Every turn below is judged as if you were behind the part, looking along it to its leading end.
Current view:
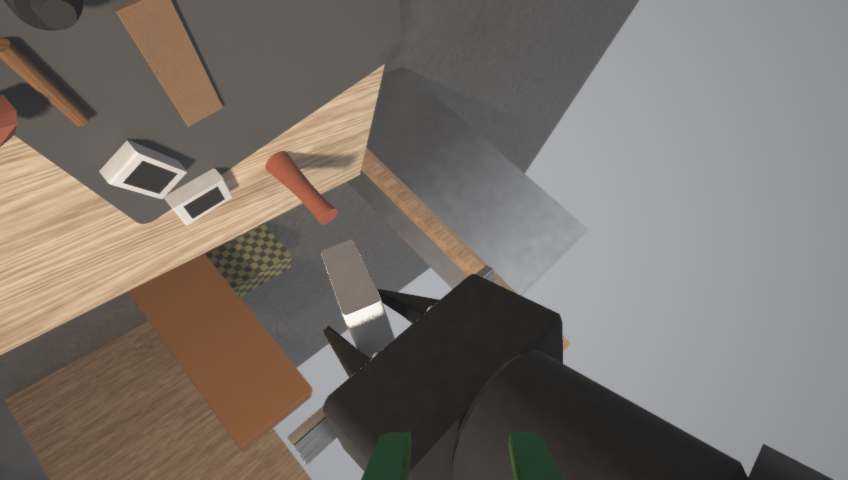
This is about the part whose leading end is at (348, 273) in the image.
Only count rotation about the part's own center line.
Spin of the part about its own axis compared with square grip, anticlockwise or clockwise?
Anticlockwise

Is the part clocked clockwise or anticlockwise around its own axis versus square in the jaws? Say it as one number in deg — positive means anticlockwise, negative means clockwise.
23
